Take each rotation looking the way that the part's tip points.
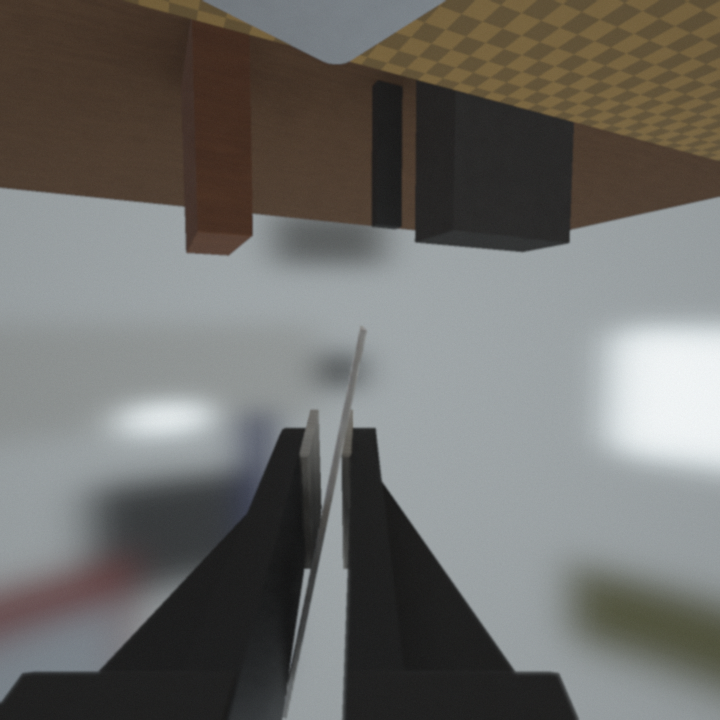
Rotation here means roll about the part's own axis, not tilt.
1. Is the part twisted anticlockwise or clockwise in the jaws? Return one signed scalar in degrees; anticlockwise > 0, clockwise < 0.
-12
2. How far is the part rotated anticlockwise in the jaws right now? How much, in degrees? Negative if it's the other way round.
-12
